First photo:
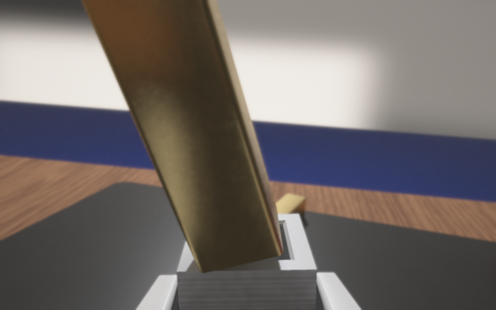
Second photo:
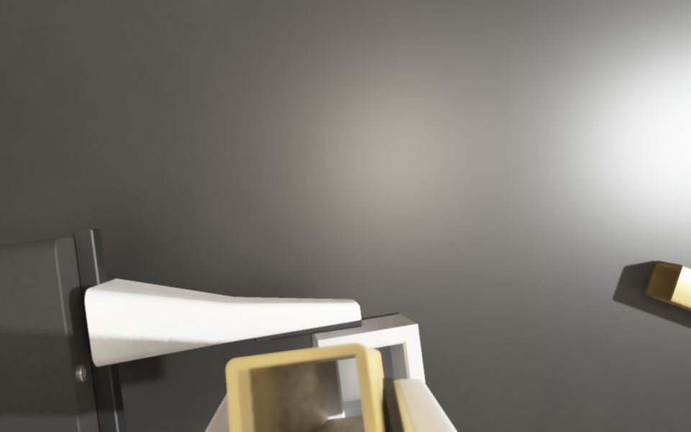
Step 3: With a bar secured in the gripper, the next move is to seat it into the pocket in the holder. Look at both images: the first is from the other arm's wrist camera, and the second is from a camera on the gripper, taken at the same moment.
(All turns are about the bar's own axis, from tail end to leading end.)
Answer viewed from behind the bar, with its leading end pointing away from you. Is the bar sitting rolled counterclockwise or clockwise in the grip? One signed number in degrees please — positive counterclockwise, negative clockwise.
5
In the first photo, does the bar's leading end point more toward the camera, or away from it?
away
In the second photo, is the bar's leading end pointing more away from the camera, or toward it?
away
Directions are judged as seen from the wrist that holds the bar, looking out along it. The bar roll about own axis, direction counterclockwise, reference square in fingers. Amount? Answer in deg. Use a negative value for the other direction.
5
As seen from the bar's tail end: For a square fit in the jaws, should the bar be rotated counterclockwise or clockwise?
clockwise
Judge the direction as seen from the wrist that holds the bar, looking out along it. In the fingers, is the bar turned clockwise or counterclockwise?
counterclockwise
